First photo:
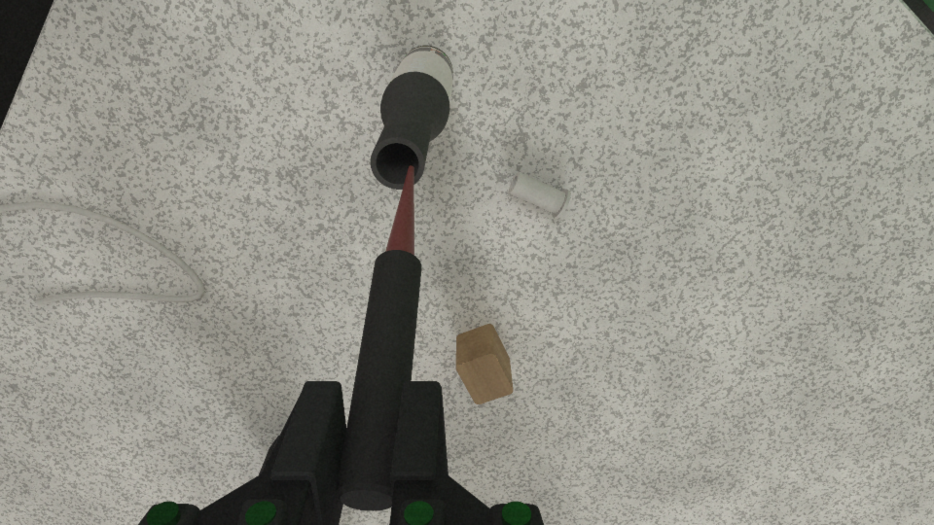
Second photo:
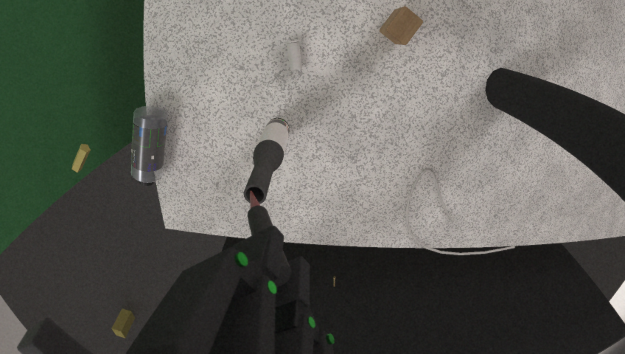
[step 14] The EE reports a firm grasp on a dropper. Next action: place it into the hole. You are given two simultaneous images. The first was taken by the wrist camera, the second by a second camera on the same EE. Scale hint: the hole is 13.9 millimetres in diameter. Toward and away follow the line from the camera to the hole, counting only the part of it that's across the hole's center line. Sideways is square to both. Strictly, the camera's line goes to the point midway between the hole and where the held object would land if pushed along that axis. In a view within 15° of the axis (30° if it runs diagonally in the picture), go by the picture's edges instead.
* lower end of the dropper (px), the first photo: (411, 167)
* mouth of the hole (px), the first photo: (397, 163)
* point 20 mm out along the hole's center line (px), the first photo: (390, 185)
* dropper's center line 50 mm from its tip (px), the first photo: (395, 286)
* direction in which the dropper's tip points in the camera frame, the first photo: [0.02, -0.73, 0.69]
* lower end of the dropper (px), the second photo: (250, 191)
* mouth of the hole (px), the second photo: (254, 194)
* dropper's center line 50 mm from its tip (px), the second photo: (259, 220)
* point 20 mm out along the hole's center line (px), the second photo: (250, 209)
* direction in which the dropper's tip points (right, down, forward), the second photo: [-0.29, -0.28, 0.91]
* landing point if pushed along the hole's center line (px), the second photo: (251, 190)
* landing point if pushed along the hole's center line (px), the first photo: (411, 165)
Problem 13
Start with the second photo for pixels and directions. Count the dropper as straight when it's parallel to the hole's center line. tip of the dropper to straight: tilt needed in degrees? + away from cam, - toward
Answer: -15°
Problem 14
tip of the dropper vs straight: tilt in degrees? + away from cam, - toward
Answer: +15°
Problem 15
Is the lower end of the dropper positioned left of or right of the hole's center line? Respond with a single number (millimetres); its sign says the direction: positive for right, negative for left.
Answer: -4
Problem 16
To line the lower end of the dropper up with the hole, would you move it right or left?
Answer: right
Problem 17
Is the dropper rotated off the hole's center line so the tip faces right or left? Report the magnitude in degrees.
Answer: left, 12°
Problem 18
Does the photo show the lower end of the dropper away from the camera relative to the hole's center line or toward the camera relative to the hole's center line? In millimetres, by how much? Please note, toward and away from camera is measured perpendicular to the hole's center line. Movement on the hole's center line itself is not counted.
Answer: toward, 3 mm
